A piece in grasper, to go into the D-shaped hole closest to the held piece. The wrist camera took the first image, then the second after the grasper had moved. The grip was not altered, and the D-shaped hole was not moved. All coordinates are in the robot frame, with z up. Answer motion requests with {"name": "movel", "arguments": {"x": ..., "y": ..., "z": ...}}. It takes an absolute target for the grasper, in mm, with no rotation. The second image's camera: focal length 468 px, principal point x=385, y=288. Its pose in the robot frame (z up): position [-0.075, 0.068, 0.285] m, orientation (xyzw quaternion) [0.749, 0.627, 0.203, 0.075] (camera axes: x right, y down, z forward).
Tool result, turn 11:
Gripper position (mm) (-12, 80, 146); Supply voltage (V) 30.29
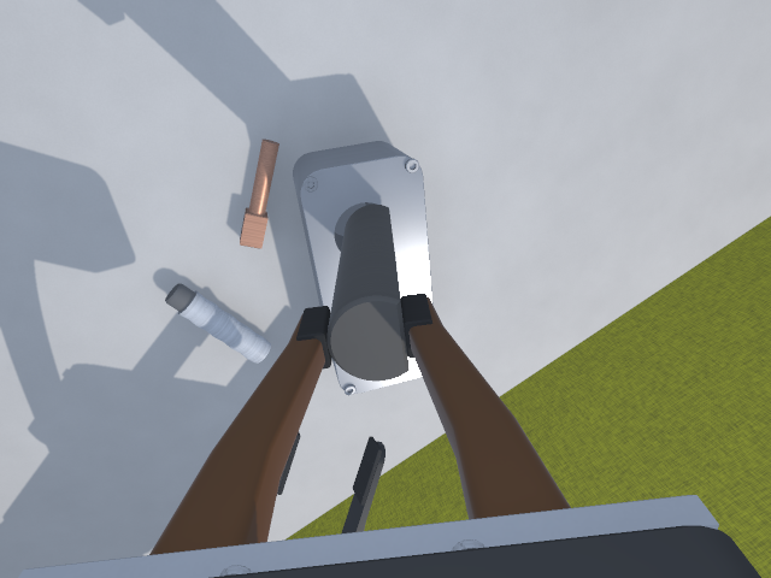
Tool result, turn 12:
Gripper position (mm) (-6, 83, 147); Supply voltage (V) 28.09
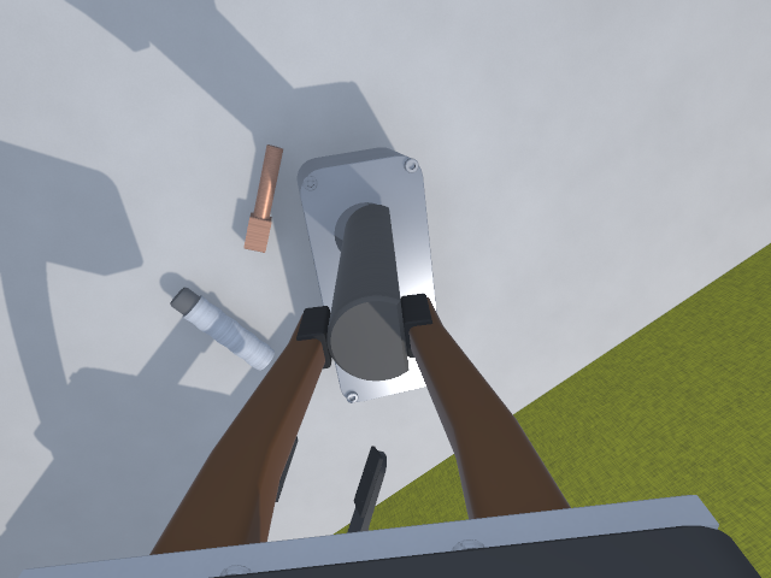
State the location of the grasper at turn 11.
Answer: (-12, 80, 146)

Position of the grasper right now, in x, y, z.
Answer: (-6, 83, 147)

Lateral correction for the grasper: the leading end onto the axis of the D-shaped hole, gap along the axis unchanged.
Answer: {"name": "movel", "arguments": {"x": -6, "y": 79, "z": 147}}

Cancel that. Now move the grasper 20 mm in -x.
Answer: {"name": "movel", "arguments": {"x": -26, "y": 83, "z": 147}}
